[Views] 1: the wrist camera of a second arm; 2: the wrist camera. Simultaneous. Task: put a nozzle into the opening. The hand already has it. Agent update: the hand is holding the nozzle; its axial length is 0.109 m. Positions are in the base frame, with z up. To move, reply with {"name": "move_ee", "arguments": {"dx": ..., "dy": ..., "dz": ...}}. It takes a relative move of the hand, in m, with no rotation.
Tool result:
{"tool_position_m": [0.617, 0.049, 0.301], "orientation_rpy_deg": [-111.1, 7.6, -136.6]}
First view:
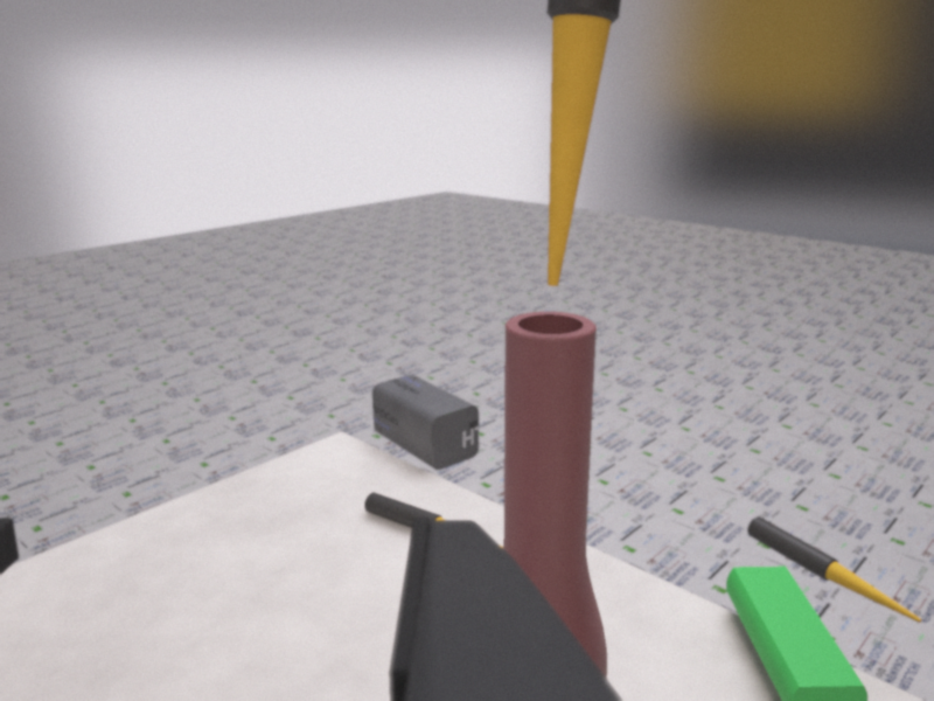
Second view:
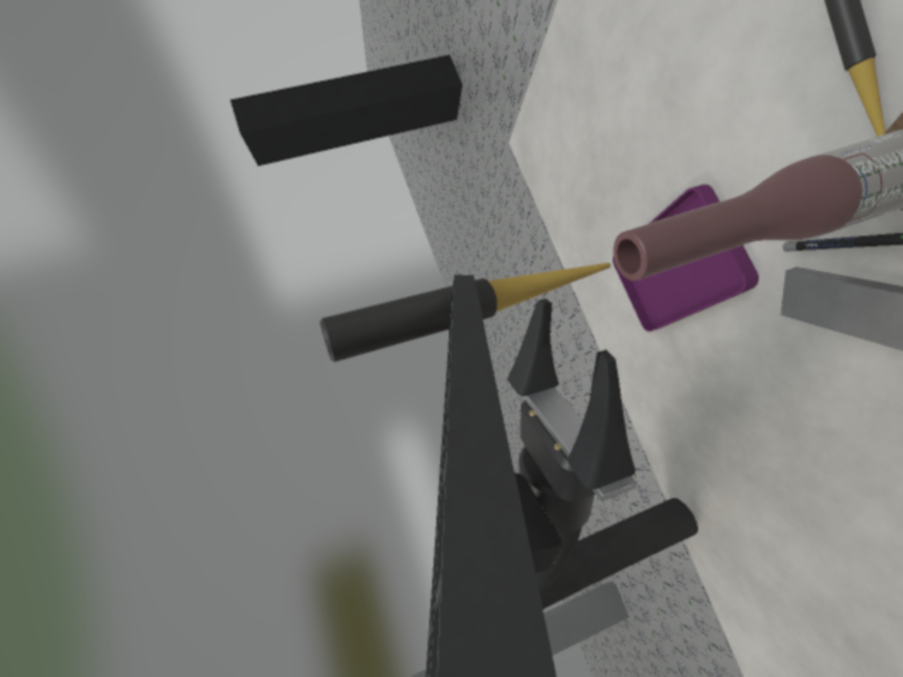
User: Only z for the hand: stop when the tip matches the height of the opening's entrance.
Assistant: {"name": "move_ee", "arguments": {"dx": 0.000, "dy": 0.000, "dz": -0.009}}

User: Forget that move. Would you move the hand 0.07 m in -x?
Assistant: {"name": "move_ee", "arguments": {"dx": -0.070, "dy": 0.000, "dz": 0.000}}
